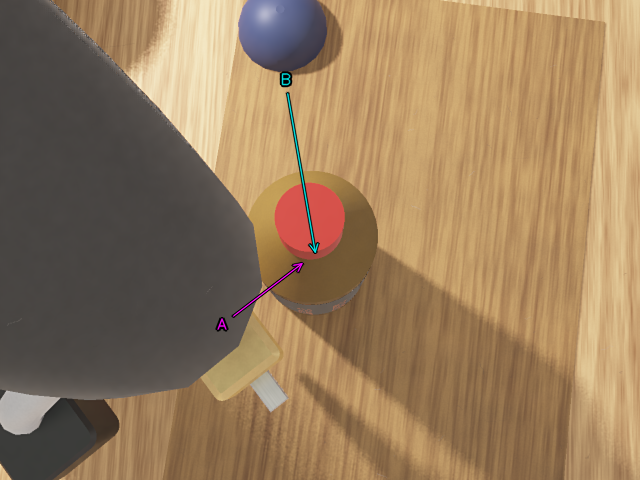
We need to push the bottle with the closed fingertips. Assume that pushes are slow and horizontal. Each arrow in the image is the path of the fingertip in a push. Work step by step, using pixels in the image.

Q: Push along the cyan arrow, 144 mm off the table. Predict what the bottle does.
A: Center of mass: (312, 249)
Path: (287, 93) to (315, 252)
The push is 144 mm up, and the edge of the base is 31 mm past the center of mass.
Tipping takes table friction over about 0.2, and most tables have more.
Answer: It starts to tip over.
